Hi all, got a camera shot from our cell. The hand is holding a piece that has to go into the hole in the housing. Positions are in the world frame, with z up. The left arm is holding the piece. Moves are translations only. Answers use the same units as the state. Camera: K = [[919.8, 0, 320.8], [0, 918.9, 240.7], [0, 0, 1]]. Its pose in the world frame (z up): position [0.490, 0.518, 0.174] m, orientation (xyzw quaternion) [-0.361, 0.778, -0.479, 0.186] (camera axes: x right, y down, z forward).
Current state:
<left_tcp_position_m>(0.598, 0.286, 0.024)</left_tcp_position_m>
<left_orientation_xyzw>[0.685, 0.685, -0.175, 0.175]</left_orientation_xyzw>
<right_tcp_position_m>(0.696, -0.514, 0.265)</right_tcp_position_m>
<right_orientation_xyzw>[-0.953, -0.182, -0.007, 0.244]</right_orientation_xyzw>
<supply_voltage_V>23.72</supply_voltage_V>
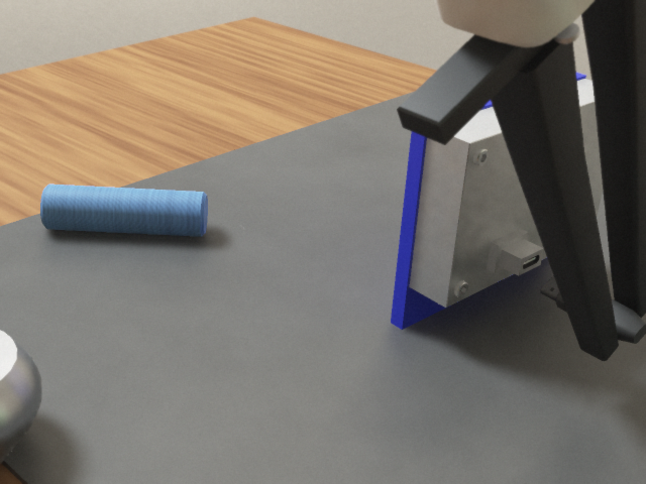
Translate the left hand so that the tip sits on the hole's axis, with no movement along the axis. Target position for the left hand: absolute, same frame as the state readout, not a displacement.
(0.598, 0.286, 0.028)
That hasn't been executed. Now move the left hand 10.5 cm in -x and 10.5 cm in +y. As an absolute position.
(0.493, 0.391, 0.024)
